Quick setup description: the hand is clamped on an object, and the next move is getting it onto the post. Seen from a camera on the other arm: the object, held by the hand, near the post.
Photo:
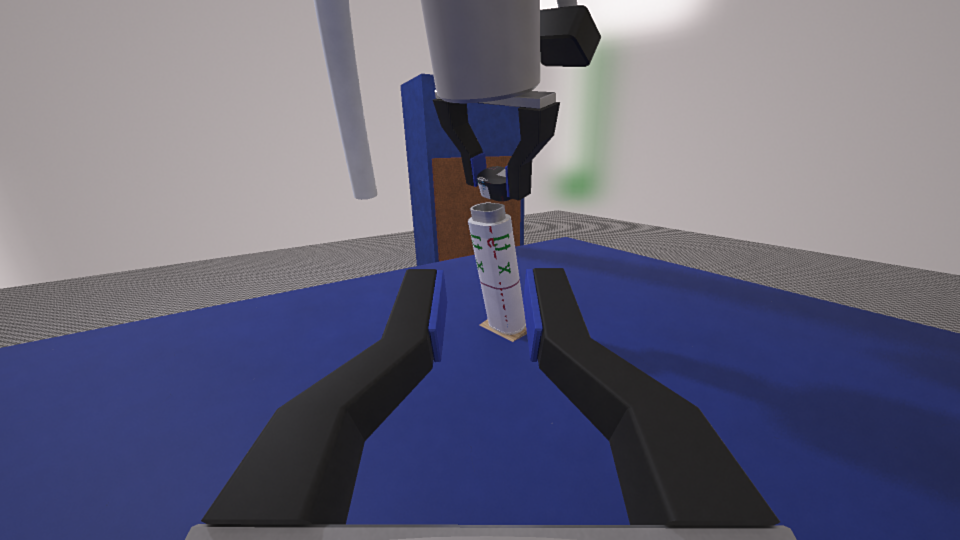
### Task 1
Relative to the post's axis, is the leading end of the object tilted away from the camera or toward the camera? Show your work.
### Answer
If it were straight, the object would be seen about 76° from end-on
It's seen about 61° from end-on
Its back end leans 76 - 61 = 15° toward the camera, so its leading end points away from the camera
Final answer: away
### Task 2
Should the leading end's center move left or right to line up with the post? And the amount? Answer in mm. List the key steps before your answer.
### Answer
Leading end at [500, 192], post at [487, 207]
Gap along the axis ≈ 7.9 mm
Pushed straight on, it lands at [501, 201]
Its miss has a component of 15.2 px right
Scale that way ≈ 1.24 px/mm
Offset = 15.2 / 1.24 = 12.3 mm
Final answer: left, 12.3 mm
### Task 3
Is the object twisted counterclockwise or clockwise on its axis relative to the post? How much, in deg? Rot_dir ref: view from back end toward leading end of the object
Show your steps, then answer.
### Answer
Across its leading end, its midline runs from [490, 199] to [509, 184]
Matched to the post, that would run from [490, 199] to [509, 184]
So it's rolled about 0°
Final answer: 0 degrees
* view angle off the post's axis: 74 degrees
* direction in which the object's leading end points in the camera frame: [0.23, 0.72, 0.66]
